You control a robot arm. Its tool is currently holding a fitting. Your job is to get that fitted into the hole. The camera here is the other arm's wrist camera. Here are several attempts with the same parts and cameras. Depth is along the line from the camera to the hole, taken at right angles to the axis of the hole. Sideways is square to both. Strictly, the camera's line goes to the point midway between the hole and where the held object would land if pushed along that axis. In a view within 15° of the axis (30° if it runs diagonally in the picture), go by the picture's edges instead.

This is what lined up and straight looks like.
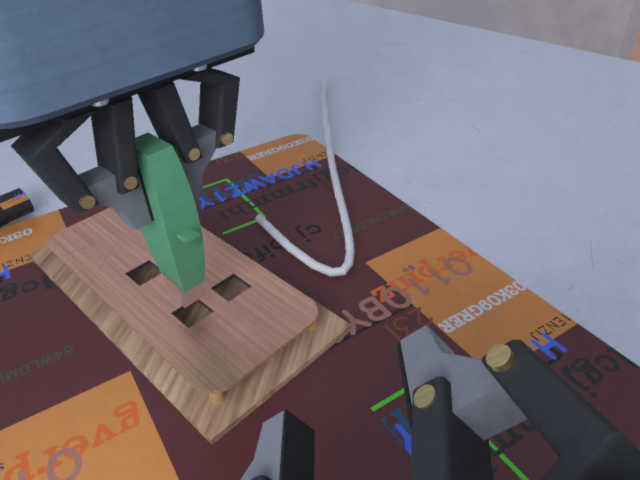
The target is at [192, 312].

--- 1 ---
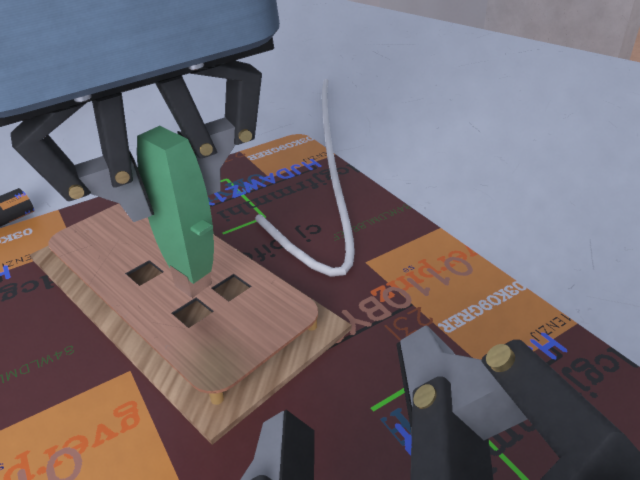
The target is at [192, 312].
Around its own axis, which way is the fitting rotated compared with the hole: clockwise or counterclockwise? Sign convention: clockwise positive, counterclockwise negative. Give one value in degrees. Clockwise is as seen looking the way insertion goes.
-5
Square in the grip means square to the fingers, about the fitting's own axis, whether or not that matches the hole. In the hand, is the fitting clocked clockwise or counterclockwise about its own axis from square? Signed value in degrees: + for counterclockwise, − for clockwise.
+22
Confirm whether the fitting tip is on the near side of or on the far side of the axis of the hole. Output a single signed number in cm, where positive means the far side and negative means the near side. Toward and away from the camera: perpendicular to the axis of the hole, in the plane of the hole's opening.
+0.34
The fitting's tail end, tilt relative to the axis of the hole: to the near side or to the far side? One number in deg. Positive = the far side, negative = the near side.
-3
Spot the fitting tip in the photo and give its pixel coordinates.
[193, 285]
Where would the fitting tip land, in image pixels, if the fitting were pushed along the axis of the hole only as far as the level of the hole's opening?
[198, 305]

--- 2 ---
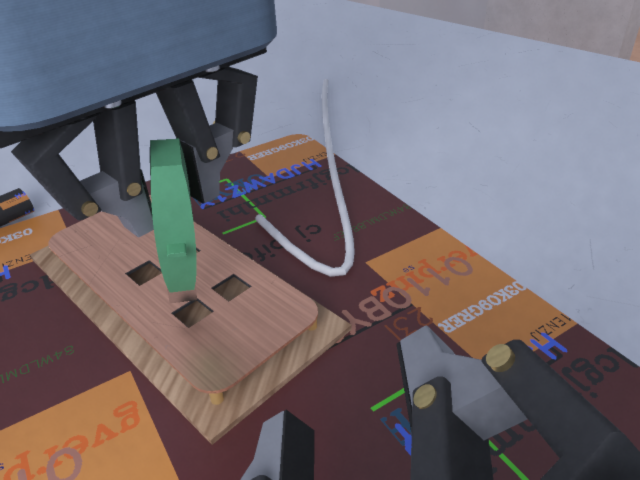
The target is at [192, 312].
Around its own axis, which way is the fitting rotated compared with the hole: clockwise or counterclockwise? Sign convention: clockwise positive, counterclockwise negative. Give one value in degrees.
+31
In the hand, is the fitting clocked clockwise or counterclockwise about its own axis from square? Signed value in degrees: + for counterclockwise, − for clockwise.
-32
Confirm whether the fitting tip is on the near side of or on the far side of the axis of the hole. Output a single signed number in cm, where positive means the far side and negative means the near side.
+0.17
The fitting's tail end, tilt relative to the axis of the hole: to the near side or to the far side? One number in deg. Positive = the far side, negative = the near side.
-9
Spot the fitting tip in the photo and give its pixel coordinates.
[182, 292]
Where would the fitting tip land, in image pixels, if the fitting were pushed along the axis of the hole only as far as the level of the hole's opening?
[187, 310]

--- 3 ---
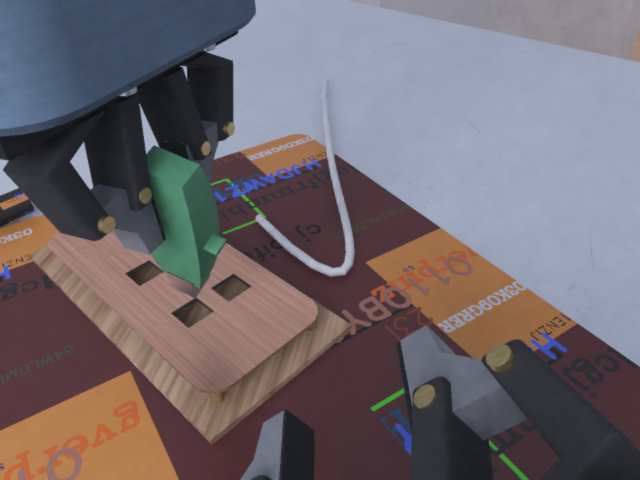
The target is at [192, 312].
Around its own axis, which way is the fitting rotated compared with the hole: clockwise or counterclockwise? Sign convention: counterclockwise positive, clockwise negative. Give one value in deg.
+21
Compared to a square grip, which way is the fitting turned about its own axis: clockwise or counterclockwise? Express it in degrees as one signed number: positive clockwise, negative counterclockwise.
-3
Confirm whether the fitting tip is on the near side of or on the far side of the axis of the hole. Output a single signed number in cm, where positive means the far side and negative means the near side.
-0.80
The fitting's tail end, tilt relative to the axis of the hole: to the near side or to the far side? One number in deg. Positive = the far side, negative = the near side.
-22
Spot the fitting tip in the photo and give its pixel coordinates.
[190, 281]
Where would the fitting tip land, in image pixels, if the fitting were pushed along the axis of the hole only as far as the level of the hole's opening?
[201, 323]

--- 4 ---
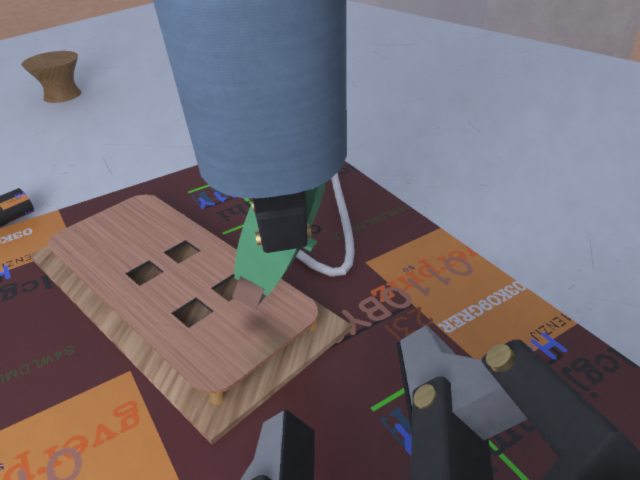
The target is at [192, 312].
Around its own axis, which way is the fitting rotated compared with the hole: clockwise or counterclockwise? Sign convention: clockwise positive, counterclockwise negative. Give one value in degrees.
-24
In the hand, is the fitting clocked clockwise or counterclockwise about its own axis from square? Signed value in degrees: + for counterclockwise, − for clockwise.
-33
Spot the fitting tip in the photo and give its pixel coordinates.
[249, 296]
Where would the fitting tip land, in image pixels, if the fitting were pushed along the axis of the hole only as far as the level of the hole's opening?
[251, 310]

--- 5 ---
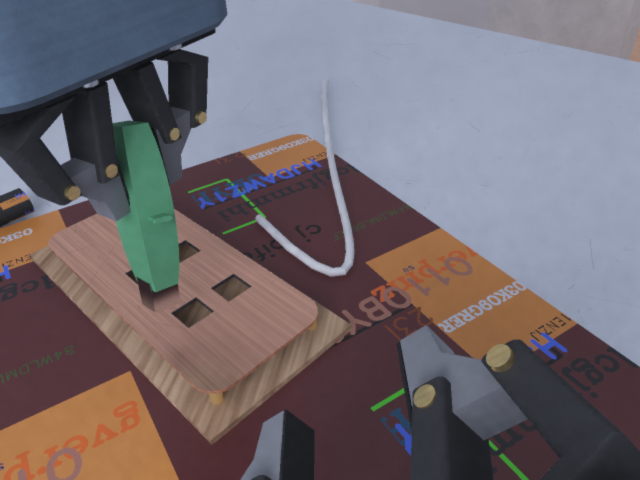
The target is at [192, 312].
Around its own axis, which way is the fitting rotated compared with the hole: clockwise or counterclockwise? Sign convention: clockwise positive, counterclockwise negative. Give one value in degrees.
+1
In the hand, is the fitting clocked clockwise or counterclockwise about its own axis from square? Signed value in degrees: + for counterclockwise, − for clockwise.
-13
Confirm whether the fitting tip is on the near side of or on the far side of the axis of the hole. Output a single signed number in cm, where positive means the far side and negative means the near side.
-0.81
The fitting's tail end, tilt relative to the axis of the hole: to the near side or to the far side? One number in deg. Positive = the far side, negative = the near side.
+17
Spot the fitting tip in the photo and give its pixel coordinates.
[161, 304]
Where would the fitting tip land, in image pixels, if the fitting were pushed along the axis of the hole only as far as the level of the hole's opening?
[170, 332]

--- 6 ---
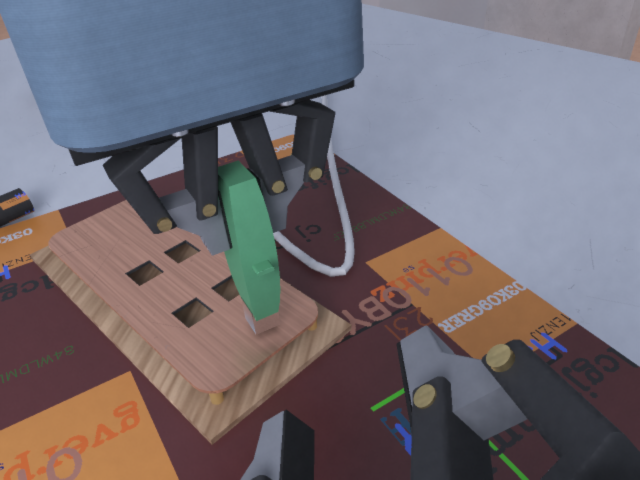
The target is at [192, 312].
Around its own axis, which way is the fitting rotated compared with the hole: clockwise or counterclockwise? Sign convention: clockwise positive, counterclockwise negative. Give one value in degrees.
+17
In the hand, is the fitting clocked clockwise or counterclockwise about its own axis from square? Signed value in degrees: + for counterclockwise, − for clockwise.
0
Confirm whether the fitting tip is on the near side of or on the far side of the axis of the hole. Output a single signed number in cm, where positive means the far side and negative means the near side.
-1.65
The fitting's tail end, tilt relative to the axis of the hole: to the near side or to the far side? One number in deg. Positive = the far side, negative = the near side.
+1
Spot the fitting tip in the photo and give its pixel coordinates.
[263, 321]
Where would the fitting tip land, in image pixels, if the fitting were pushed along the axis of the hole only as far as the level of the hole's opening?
[263, 323]

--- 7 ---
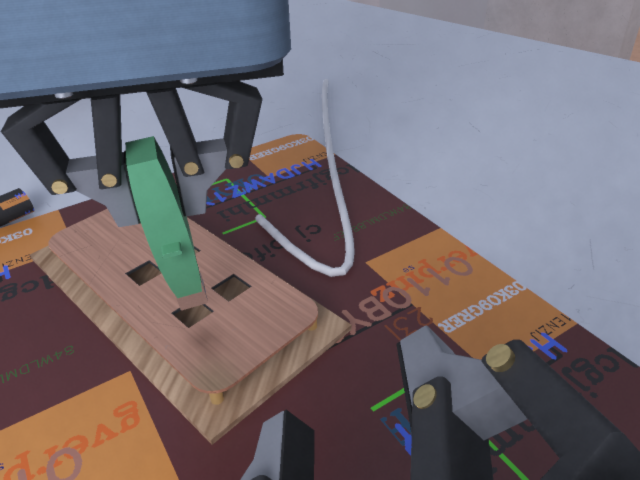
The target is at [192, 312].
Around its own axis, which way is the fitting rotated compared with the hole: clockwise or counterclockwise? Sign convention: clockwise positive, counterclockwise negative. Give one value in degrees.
+29
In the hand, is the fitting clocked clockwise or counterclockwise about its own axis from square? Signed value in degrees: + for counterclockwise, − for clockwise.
+2
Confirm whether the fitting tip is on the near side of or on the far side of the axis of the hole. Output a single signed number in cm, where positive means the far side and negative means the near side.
-0.52
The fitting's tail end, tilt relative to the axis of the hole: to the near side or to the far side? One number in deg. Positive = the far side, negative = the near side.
-3
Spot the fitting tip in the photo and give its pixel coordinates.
[193, 297]
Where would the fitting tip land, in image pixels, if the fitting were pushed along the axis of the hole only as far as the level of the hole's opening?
[198, 319]
